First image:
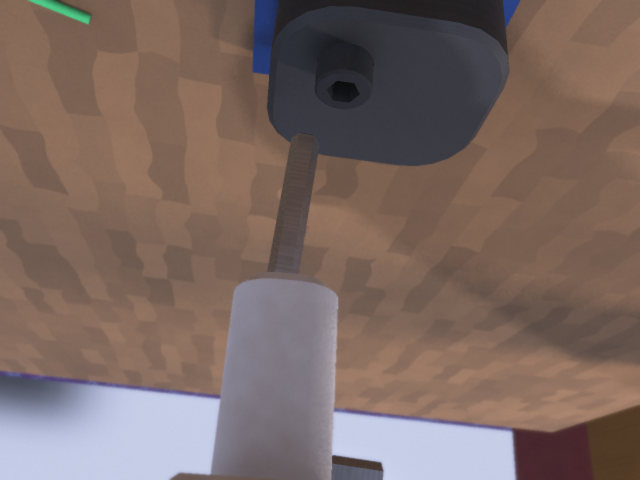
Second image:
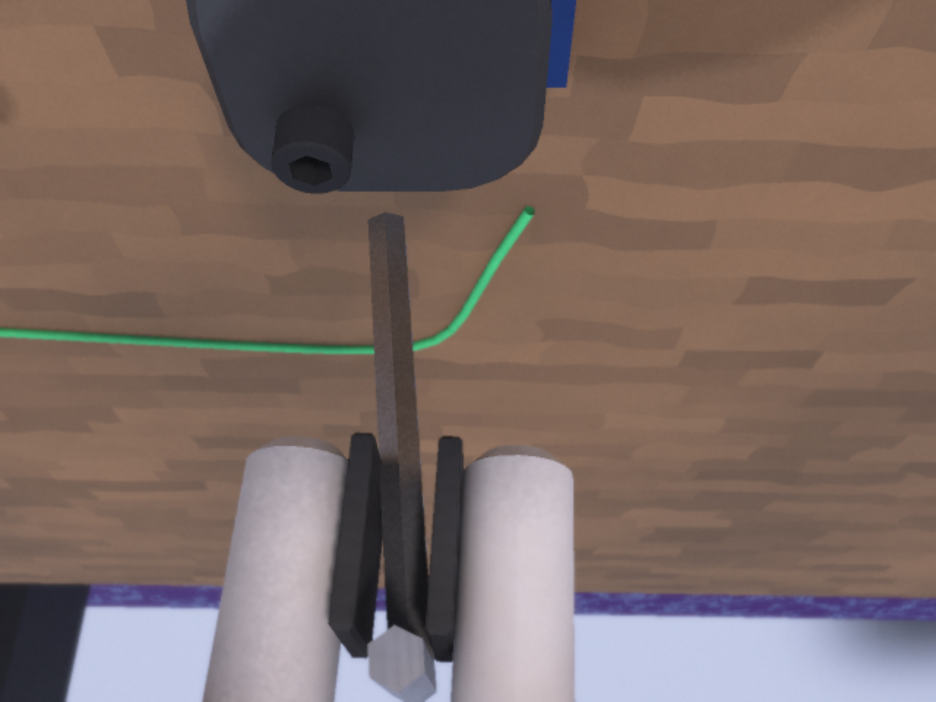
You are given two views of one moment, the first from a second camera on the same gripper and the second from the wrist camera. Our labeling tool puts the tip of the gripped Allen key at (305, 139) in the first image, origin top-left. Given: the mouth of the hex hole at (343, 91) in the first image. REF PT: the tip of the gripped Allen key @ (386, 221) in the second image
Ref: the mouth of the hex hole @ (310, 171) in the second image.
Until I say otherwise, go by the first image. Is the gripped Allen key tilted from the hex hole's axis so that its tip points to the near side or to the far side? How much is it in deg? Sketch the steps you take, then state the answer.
If it were straight, the gripped Allen key would be seen about 53° from end-on
It's seen about 59° from end-on
Its back end leans 59 - 53 = 6° to the far side, so its tip points to the near side
Answer: 6° to the near side
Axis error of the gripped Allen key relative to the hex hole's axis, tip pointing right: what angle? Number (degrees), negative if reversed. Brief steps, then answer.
Tip at (305, 139)
20 mm back along its center line: (287, 246)
If it were straight, that would be at (294, 242)
The difference has a component of 7.5 px left
At about 6.35 px/mm, that's 7.5 / 6.35 = 1.2 mm
Its back end leans asin(1.2 / 20) = 3° that way, so its tip points right
Answer: +3
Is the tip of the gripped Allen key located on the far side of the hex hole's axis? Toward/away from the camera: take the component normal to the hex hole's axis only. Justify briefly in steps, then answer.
The first image: tip at (305, 139), hex hole at (343, 91)
The second image: tip at (386, 221), hex hole at (310, 171)
Let g be the gap along the axis, d the offset away from the first image's camera, and s the offset to the right in the first image
s ≈ -5.5 mm
In the first image it looks 8.3 mm out along the axis: 0.75 g + 0.66 d + 0.02 s = 8.3
In the second image it looks 9.7 mm across the axis (right is positive): 0.95 d - 0.31 s = 9.7
Solving: g = 3.8 mm, d = 8.4 mm
Answer: Yes
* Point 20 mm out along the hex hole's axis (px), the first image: (335, 197)
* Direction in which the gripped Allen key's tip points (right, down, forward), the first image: [0.14, -0.92, 0.37]
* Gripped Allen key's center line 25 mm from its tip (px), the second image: (397, 413)
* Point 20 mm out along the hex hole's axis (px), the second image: (293, 316)
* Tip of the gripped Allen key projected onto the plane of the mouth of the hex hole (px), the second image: (388, 196)
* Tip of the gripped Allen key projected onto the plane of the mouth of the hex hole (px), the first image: (307, 121)
